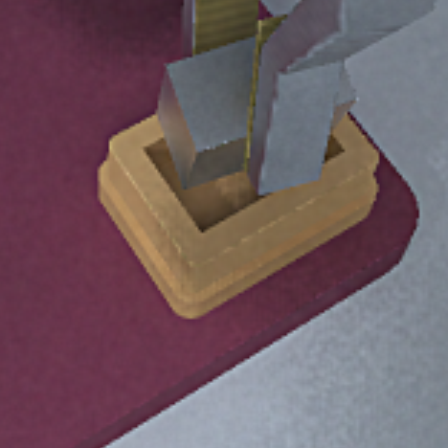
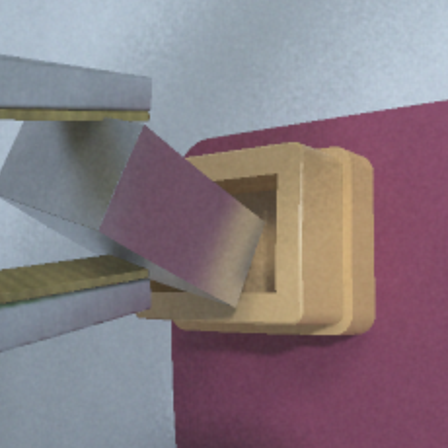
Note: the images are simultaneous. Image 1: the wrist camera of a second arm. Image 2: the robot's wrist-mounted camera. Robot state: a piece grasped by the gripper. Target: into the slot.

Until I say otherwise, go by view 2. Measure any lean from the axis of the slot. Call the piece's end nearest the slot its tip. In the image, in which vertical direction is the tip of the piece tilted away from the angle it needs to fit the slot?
Down
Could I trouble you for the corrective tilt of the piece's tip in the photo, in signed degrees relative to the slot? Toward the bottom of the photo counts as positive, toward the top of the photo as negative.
-15°
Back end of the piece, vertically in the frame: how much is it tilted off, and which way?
15°, up
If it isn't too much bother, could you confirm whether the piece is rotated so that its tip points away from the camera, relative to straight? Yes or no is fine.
Yes
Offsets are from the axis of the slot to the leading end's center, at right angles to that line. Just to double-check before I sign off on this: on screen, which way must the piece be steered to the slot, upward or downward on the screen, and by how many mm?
Upward, 2.6 mm
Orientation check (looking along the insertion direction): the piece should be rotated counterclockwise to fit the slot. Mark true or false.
True
